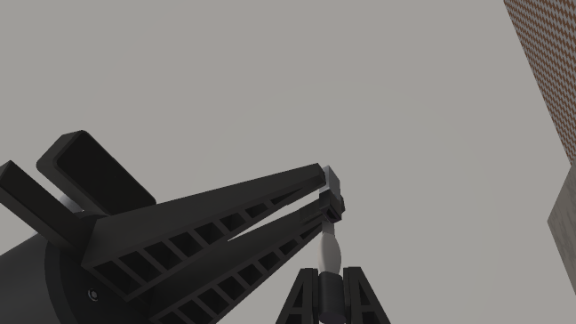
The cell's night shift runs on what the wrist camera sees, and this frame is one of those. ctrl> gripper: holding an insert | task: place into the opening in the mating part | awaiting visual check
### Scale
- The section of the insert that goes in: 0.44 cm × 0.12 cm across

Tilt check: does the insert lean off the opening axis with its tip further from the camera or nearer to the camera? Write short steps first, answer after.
Tip at (327, 223)
30 mm back along its center line: (330, 279)
If it were straight, that would be at (329, 288)
The difference has a component of 8.0 px nearer to the camera
At about 2.3 px/mm, that's 8.0 / 2.3 = 3.5 mm
Its tail end leans asin(3.5 / 30) = 7° that way, so its tip points further from the camera
Answer: Further
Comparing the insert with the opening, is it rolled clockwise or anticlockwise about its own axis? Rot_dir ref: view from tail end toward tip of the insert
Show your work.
Across its tip, its midline runs from (321, 221) to (333, 225)
Matched to the opening, that would run from (324, 218) to (330, 227)
So it's rolled about 39° anticlockwise
Answer: Anticlockwise
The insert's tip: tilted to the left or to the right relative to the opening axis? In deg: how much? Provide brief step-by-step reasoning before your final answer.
Tip at (327, 223)
30 mm back along its center line: (330, 279)
If it were straight, that would be at (329, 288)
The difference has a component of 1.5 px to the right
At about 3.35 px/mm, that's 1.5 / 3.35 = 0.4 mm
Its tail end leans asin(0.4 / 30) = 1° that way, so its tip points to the left
Answer: Left, 1 degree
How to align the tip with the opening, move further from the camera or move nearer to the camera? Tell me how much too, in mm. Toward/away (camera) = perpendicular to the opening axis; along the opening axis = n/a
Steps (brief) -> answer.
Tip at (327, 223), opening at (330, 214)
Gap along the axis ≈ 3.6 mm
Pushed straight in, it lands at (327, 216)
Its miss has a component of 1.4 px further from the camera
Scale that way ≈ 2.23 px/mm
Offset = 1.4 / 2.23 = 0.6 mm
Answer: Nearer, 0.6 mm
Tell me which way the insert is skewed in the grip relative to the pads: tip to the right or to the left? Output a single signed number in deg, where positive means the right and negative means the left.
-1
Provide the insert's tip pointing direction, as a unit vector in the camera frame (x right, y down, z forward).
[-0.05, -0.58, 0.81]
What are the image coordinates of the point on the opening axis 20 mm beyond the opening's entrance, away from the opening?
(332, 255)
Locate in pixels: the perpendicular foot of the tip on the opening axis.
(330, 221)
